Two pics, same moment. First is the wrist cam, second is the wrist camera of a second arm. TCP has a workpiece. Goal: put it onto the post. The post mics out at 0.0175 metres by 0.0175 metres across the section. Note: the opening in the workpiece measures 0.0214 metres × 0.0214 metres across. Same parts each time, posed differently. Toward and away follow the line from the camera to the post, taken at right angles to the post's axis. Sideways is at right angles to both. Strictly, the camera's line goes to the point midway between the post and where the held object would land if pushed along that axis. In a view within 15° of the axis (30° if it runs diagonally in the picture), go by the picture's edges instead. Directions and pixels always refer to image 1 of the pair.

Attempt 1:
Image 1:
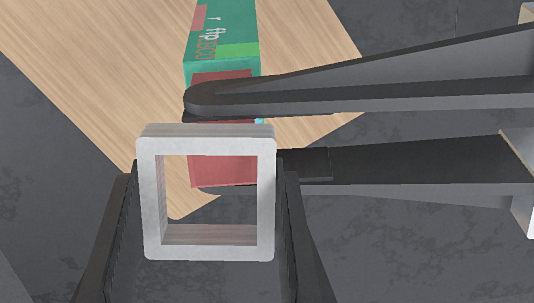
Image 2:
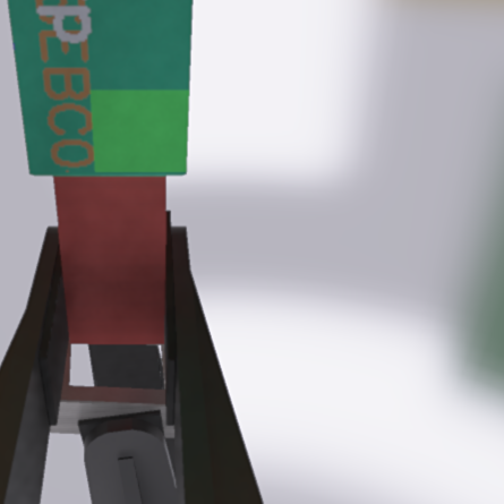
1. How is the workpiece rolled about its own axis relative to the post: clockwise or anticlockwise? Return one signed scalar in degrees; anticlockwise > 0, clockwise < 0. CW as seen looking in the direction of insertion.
-4

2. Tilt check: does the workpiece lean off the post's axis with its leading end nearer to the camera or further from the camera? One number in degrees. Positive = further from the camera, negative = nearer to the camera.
+9

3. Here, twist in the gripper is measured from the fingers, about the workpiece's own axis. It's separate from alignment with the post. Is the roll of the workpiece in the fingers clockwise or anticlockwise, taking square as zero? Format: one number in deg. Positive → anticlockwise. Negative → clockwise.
0

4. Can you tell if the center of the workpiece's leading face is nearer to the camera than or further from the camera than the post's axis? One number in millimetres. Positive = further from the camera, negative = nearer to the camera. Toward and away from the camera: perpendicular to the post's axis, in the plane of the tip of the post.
+1

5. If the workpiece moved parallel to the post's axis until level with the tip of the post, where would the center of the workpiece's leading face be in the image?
(212, 161)

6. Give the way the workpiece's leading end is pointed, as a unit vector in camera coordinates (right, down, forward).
[0.04, -0.38, 0.92]

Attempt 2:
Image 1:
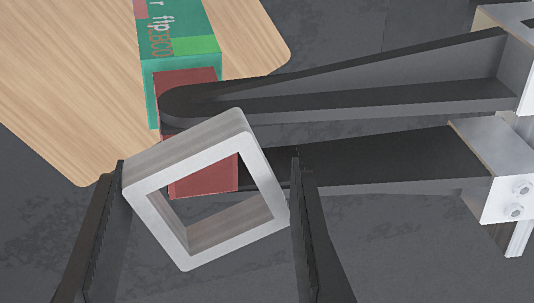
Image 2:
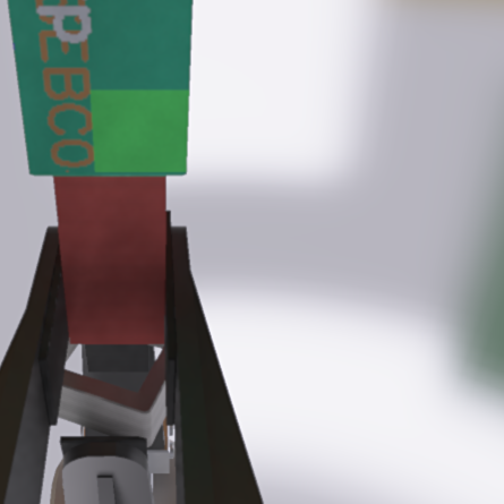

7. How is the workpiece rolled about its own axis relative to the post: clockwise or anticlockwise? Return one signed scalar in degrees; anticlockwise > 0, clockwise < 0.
+23

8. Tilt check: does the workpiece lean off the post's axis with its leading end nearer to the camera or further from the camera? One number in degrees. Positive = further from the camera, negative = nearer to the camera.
0

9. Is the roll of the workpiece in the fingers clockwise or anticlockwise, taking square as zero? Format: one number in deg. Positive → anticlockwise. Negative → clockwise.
+23

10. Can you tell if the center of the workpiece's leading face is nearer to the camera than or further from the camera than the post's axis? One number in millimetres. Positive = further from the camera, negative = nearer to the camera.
-2

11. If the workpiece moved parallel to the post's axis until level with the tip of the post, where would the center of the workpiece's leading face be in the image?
(202, 164)

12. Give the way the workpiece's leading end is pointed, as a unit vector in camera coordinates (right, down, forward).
[-0.19, -0.59, 0.78]

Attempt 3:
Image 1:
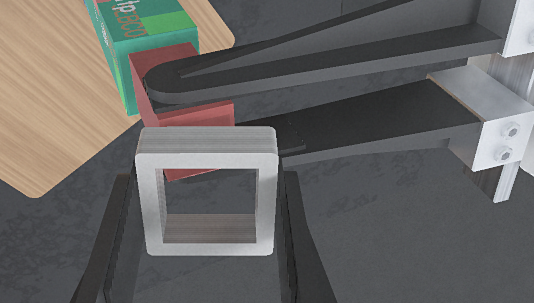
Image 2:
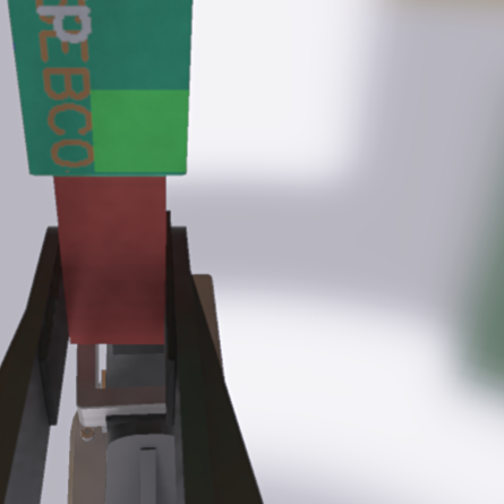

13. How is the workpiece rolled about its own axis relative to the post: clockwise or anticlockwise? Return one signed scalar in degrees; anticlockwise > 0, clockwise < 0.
-3

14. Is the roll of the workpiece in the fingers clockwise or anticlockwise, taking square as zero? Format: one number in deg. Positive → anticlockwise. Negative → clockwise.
-1

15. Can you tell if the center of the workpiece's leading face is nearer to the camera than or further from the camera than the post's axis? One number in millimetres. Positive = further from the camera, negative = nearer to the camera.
+6

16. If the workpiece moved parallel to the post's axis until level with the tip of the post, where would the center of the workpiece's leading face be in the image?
(203, 167)

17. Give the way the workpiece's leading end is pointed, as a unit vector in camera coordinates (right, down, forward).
[0.00, -0.61, 0.79]

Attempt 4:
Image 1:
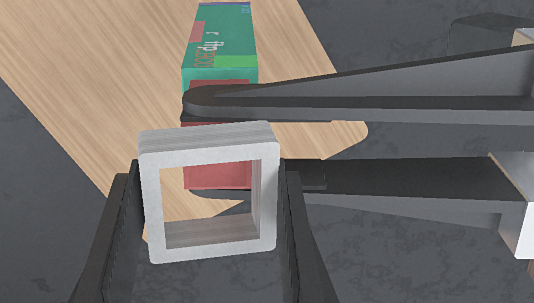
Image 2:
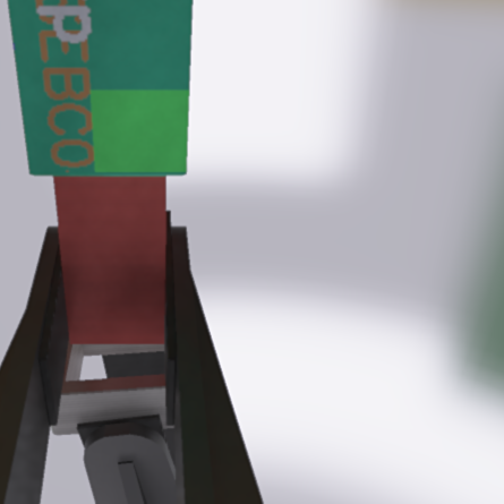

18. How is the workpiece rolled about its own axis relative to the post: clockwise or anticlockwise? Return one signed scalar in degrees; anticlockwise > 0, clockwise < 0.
0

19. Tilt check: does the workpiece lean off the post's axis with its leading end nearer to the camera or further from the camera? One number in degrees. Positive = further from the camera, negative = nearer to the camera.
-4

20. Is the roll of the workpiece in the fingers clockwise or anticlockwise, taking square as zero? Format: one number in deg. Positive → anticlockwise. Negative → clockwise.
0

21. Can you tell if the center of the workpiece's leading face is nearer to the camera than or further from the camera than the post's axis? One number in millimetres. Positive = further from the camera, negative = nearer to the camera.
0

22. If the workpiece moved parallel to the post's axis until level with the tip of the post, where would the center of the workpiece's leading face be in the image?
(208, 162)

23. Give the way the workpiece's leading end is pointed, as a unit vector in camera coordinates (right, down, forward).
[-0.17, -0.53, 0.83]

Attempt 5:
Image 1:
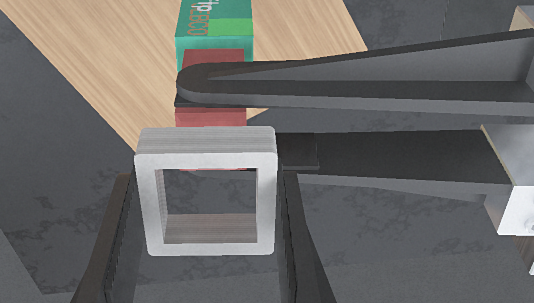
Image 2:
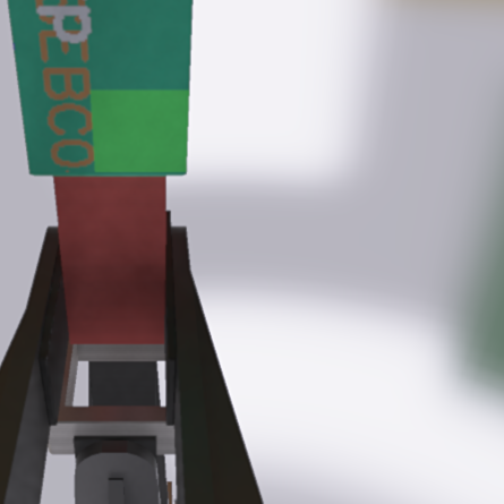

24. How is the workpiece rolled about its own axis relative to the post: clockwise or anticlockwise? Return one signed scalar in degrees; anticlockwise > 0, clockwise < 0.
0

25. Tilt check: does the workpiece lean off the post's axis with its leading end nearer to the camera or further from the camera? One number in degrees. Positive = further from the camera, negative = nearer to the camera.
0

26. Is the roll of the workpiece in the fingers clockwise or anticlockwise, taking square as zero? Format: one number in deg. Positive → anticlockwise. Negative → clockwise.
0

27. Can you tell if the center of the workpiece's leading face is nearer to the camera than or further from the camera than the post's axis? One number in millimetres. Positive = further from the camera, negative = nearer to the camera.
0

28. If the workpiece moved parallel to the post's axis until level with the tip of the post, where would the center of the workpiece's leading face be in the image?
(211, 145)

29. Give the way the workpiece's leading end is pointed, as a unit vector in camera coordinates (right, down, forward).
[0.00, -0.61, 0.79]

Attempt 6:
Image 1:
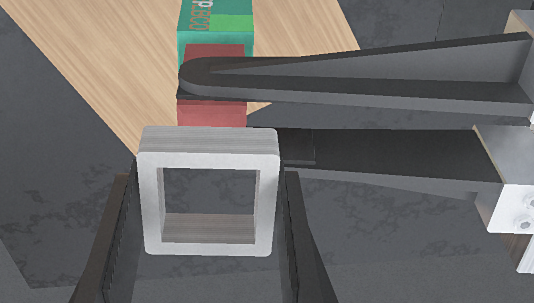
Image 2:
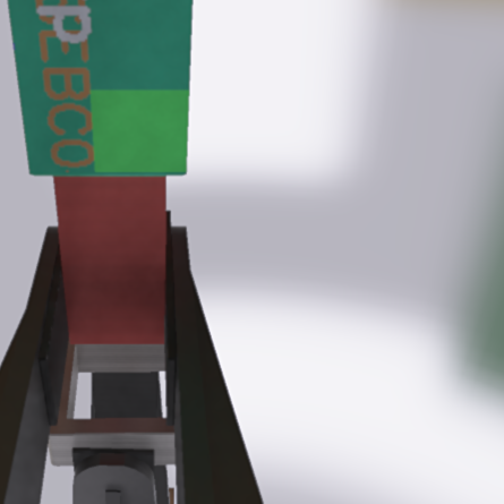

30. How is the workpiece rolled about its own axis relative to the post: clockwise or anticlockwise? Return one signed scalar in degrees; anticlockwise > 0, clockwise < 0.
-1

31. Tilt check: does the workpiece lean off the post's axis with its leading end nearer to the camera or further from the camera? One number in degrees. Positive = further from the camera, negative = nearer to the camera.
0

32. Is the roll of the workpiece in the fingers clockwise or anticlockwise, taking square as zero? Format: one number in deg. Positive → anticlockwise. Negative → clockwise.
-2

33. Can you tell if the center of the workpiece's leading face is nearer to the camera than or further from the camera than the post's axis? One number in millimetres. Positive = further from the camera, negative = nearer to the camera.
0

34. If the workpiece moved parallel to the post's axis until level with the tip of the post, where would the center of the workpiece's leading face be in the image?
(211, 137)

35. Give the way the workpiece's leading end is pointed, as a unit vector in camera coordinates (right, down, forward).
[0.00, -0.61, 0.79]
